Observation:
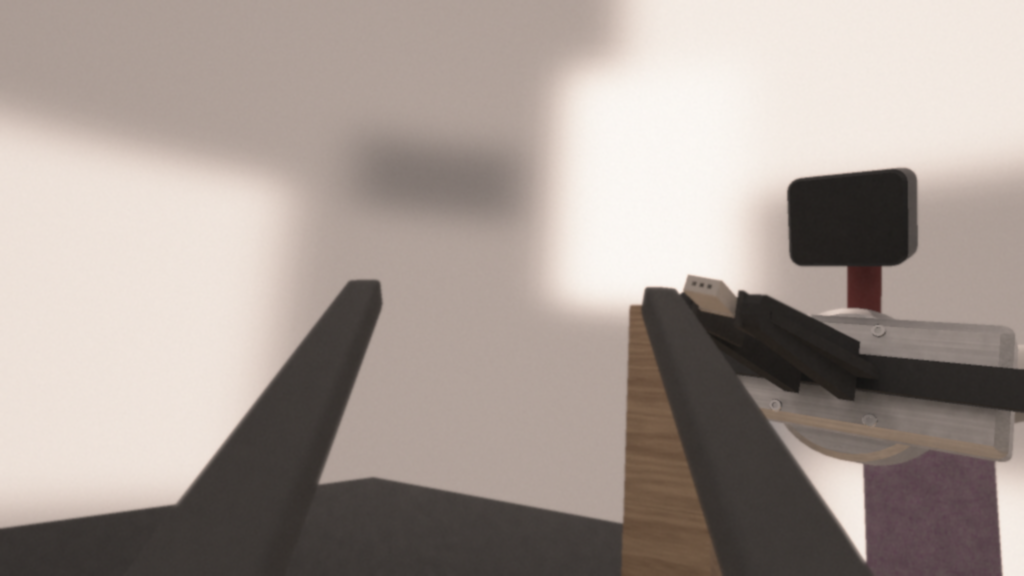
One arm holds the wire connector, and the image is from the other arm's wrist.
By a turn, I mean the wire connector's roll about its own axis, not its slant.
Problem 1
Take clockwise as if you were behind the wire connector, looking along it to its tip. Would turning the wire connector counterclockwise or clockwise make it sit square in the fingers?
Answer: Clockwise
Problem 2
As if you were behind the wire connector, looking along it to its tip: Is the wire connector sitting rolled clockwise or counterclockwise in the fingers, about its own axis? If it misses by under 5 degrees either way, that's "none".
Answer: Counterclockwise
